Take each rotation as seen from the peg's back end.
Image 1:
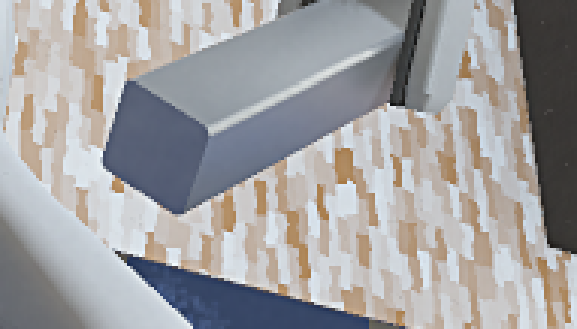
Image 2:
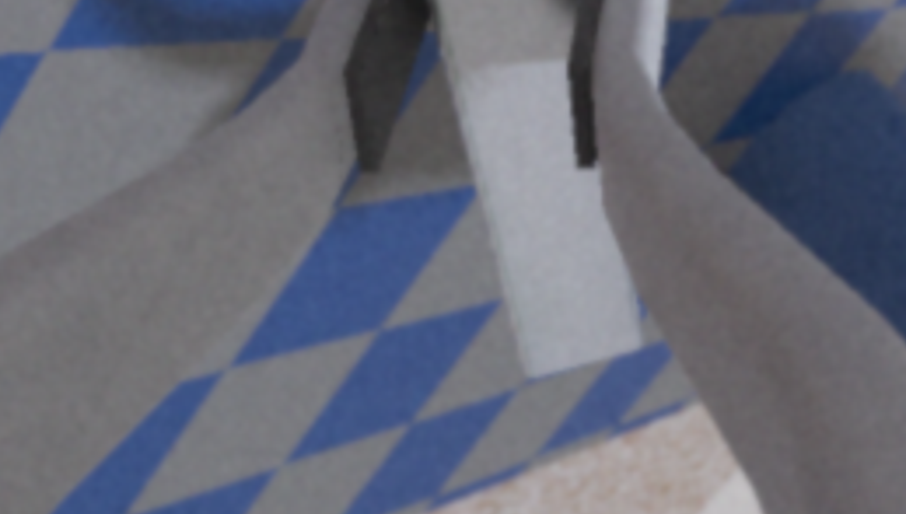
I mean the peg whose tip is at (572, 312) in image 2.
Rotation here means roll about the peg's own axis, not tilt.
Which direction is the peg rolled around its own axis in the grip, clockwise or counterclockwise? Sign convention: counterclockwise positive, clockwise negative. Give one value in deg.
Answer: 16.9

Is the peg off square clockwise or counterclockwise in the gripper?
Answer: Counterclockwise
